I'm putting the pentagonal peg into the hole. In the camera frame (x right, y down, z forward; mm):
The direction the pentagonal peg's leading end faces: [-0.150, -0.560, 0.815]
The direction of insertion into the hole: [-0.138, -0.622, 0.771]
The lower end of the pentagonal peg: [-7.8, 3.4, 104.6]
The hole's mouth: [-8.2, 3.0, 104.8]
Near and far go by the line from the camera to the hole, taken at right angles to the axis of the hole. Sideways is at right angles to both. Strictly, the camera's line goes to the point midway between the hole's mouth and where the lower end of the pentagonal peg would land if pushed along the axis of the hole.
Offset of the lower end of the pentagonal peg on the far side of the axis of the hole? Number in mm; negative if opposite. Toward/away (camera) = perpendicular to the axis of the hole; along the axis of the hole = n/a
0.2
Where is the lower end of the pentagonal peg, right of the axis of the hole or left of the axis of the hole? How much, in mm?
0.3 mm right
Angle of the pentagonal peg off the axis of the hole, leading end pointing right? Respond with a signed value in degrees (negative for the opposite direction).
-1
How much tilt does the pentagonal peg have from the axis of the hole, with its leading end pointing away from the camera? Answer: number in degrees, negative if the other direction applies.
4
